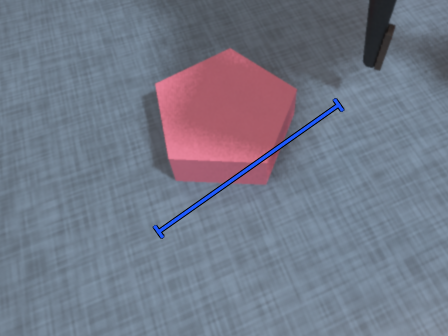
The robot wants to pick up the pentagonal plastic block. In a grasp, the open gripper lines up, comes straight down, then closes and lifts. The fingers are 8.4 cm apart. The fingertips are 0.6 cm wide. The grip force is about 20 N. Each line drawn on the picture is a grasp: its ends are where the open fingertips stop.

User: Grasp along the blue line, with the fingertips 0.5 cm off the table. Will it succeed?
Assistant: No
